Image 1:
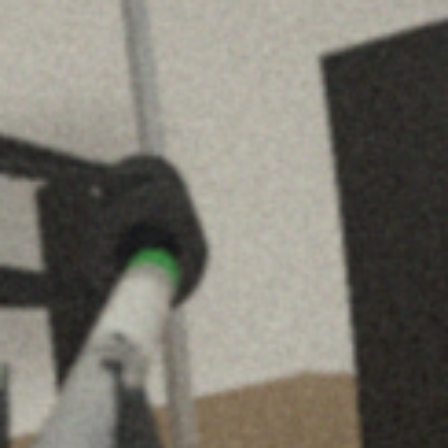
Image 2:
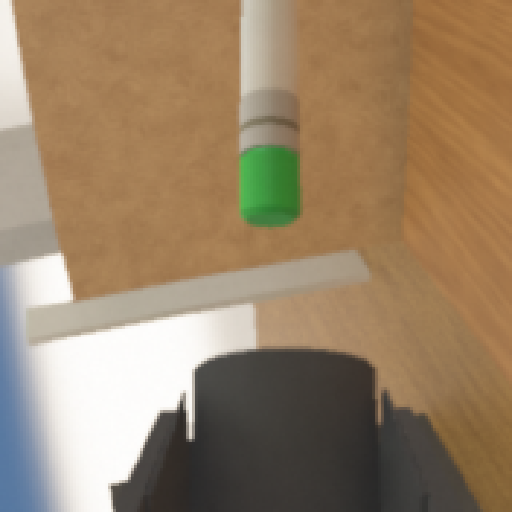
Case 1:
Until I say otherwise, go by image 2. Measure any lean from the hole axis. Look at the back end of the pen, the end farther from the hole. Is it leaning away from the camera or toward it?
Toward it
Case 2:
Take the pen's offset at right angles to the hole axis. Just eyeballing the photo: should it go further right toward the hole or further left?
It should go further right.
